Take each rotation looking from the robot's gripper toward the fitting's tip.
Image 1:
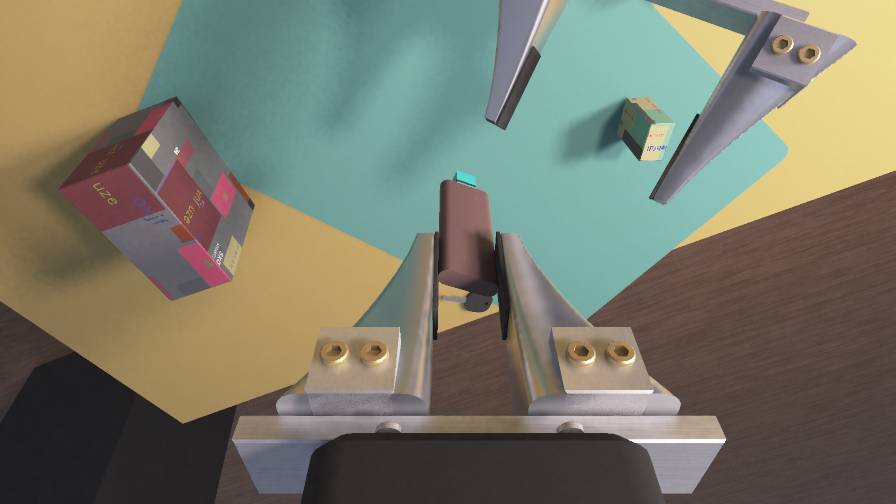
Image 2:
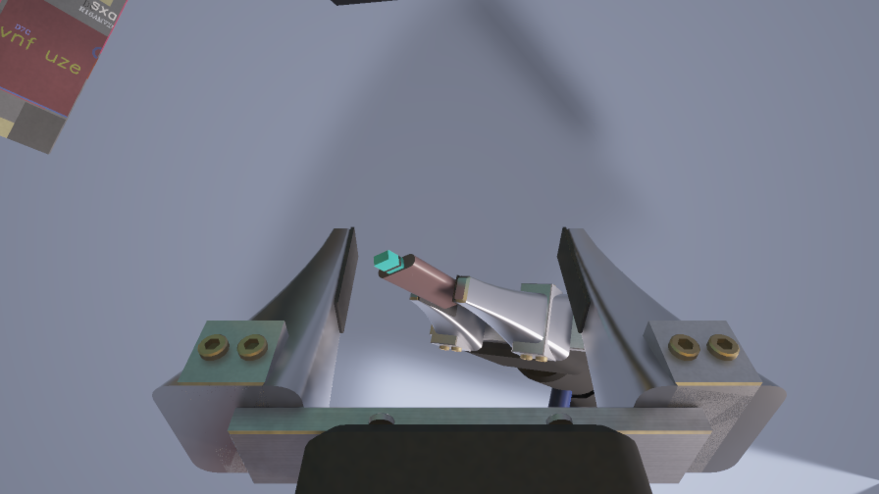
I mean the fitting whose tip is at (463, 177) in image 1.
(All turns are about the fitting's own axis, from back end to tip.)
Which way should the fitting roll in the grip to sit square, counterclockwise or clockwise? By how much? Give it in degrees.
22 deg counterclockwise
